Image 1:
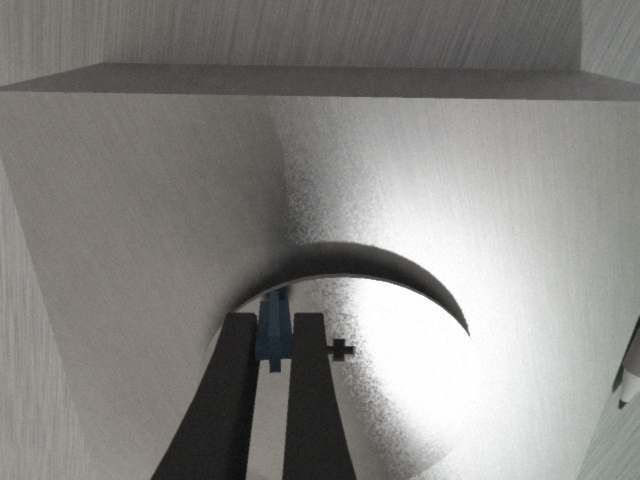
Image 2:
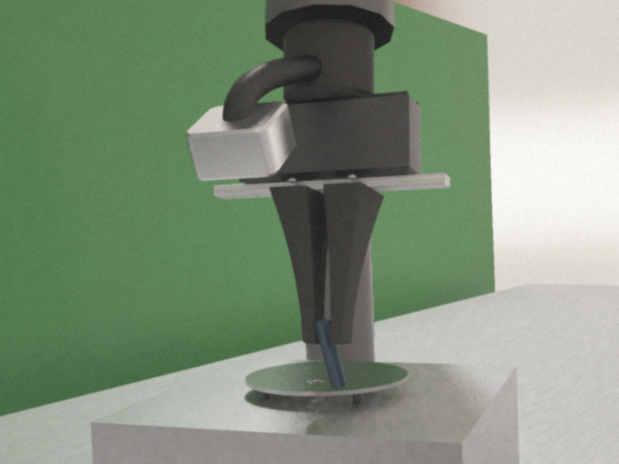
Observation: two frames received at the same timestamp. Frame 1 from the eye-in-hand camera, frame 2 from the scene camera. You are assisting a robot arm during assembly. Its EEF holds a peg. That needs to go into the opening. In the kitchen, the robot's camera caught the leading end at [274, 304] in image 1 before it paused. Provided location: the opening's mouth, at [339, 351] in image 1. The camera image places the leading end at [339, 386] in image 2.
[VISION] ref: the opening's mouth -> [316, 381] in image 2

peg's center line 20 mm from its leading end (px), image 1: [274, 325]
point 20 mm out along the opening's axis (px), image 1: [341, 397]
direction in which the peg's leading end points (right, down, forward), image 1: [-0.10, -0.14, 0.99]
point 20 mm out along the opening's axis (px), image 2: [314, 347]
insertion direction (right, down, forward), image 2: [0.04, 1.00, 0.03]
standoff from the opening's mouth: 1.6 mm
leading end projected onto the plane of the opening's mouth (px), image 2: [339, 389]
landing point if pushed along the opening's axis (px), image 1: [275, 301]
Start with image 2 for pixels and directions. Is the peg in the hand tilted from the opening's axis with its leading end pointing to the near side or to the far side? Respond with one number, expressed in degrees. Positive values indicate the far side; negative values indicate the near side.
16
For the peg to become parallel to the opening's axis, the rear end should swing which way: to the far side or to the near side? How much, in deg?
16° to the far side
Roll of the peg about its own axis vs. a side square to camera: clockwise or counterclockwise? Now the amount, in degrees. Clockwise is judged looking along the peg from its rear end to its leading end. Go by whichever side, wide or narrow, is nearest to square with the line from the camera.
Hard to tell from this view: probably between 26° clockwise and 5° counterclockwise. I'd look again from closer, or from another side.
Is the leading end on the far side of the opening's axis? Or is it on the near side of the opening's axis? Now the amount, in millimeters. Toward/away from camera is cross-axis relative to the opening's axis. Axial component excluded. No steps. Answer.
24.4 mm to the near side
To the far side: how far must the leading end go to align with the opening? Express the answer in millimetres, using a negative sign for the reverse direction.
24.4
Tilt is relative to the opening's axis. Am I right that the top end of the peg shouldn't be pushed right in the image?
No
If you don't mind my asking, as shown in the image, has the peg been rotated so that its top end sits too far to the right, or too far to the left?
Its top end sits 12° too far to the left.
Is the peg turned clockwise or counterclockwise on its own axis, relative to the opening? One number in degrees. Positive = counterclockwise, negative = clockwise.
1
